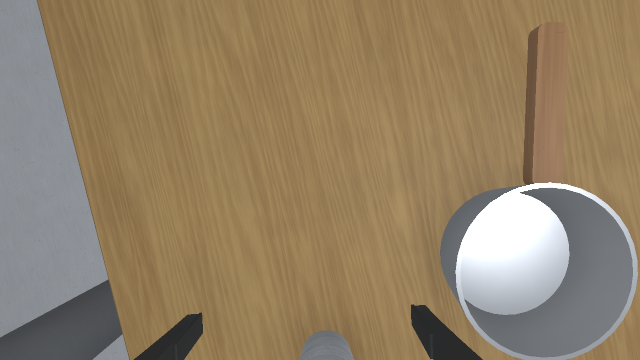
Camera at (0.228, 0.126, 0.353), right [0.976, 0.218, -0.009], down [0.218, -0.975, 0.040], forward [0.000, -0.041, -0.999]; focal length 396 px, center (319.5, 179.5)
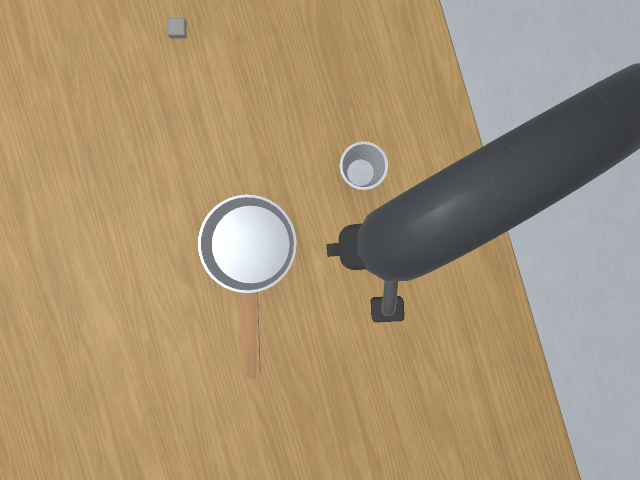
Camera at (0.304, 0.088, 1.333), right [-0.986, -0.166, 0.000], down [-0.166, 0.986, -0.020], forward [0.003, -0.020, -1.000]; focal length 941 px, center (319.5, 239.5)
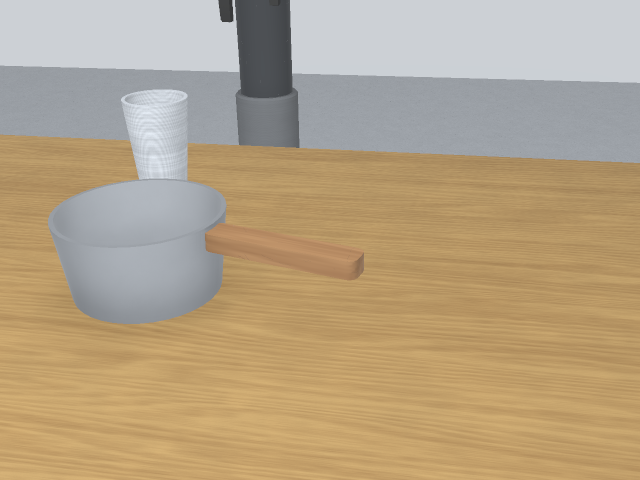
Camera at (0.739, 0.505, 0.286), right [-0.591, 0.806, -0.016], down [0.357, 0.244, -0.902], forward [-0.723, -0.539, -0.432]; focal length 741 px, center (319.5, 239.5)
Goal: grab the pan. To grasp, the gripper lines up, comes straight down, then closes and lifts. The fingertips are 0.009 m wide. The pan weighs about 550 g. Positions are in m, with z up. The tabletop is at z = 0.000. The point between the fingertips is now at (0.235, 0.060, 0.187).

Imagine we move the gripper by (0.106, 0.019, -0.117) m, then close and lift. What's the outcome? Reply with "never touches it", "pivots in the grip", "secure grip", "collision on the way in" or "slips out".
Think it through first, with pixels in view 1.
Open fingertips: (401, 264) and (525, 259)
Their height above the table: 0.070 m
Way in: clear.
Between the pads: nothing. They close 0.004 m short of it.
Answer: never touches it

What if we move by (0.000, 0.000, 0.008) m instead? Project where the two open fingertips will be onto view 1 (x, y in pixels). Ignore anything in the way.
(197, 330) and (415, 321)
